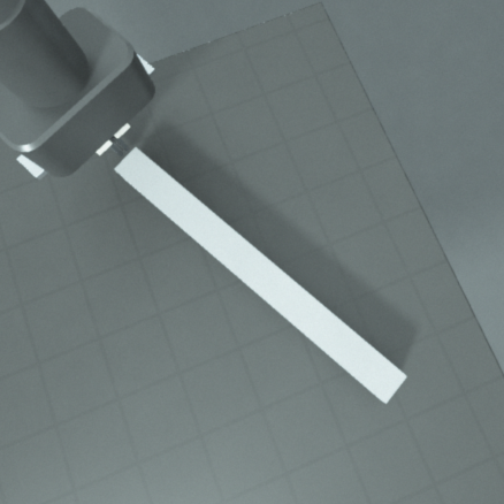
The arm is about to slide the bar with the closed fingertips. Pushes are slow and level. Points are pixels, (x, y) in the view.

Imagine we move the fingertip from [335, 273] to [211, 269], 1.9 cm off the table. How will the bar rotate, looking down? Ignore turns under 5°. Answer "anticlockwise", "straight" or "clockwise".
straight

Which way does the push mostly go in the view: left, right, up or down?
left
